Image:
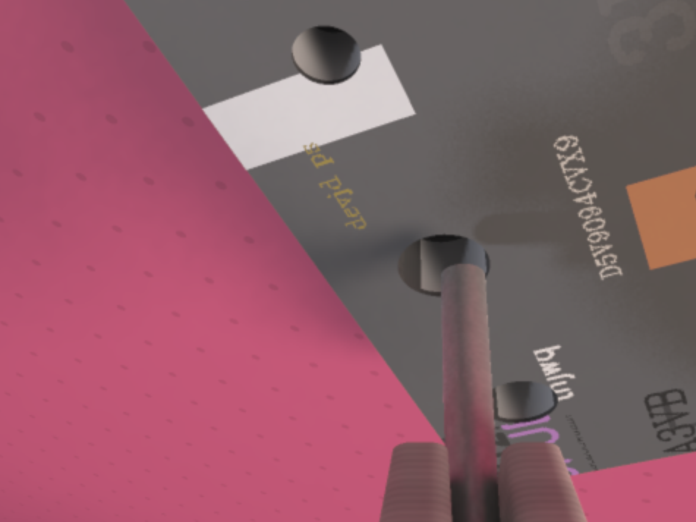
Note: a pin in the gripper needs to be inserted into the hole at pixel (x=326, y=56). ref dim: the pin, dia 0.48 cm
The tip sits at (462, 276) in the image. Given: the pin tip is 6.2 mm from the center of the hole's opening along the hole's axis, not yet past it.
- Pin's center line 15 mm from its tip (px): (468, 404)
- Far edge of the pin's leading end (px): (461, 288)
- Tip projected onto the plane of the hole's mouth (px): (460, 235)
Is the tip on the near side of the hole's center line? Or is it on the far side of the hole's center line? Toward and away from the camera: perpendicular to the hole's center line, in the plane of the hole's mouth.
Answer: Far side
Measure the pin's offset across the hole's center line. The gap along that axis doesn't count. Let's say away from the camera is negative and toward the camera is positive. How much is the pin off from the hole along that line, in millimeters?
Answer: -24.0 mm
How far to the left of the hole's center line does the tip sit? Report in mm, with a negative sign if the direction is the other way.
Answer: -13.8
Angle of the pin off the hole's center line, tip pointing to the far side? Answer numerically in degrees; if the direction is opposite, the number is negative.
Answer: -8
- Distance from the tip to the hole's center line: 27.7 mm
